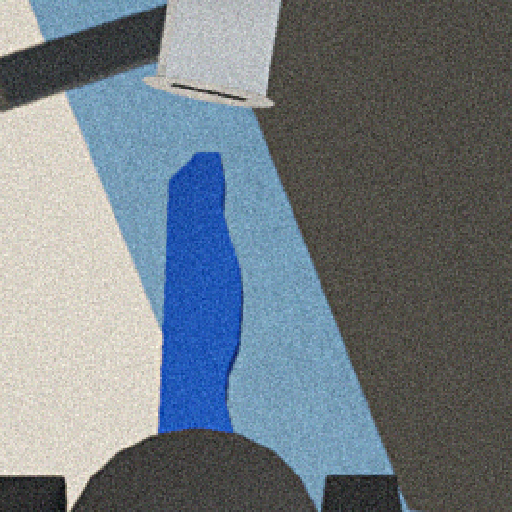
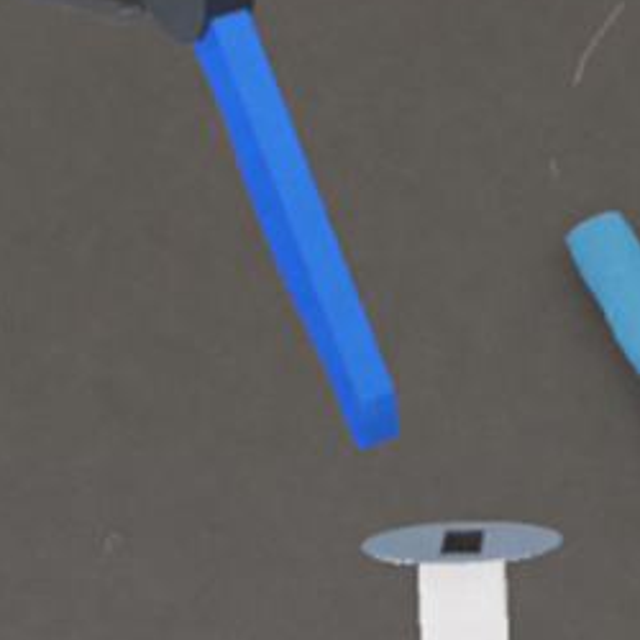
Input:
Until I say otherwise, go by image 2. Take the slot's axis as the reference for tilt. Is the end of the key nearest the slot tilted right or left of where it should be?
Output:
right
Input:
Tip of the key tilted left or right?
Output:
Right
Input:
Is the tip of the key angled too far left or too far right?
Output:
Too far right
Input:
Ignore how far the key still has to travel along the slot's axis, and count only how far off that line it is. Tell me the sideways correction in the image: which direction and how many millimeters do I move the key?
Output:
Right, 5.4 mm
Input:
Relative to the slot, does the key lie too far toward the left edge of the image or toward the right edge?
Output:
It lies too far toward the left edge.
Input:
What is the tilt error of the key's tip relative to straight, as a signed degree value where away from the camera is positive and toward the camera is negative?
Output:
-4°
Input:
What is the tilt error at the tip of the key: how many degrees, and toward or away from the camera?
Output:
4° toward the camera
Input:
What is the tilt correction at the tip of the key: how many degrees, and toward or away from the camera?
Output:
4° away from the camera
